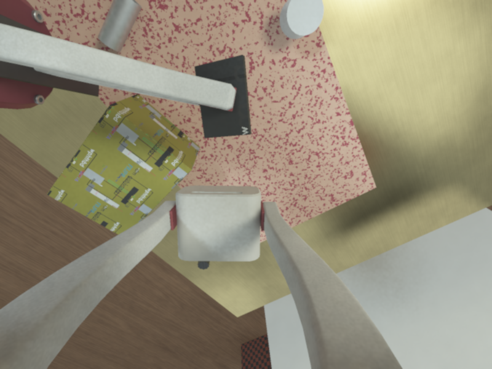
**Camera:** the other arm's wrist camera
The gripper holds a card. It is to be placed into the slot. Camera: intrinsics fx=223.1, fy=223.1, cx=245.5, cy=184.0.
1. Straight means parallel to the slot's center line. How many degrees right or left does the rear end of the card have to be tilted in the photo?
6° right.
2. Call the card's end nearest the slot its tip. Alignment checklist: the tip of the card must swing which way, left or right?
left
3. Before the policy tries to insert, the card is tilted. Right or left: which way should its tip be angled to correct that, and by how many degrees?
Left, 6 degrees
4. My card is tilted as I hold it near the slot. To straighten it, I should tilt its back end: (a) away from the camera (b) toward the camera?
a
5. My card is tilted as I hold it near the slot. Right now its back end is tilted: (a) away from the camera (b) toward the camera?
b
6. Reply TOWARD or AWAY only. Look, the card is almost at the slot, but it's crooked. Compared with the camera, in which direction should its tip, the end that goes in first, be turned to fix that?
TOWARD
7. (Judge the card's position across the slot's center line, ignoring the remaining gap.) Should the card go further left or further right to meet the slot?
left
